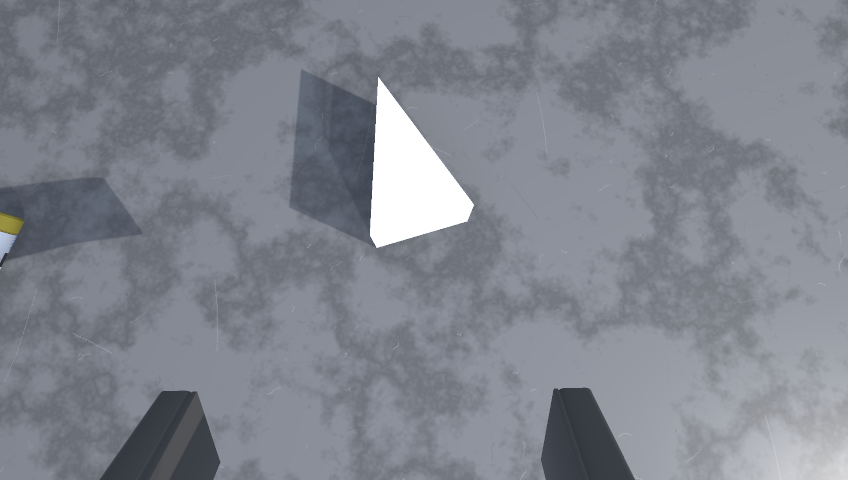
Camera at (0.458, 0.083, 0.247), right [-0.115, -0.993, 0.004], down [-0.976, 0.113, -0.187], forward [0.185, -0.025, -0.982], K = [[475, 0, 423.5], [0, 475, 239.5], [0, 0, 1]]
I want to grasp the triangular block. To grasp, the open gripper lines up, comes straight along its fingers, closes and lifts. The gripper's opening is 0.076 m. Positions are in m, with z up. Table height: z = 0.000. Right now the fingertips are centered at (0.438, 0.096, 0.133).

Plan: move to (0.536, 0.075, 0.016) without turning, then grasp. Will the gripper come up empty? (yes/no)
no
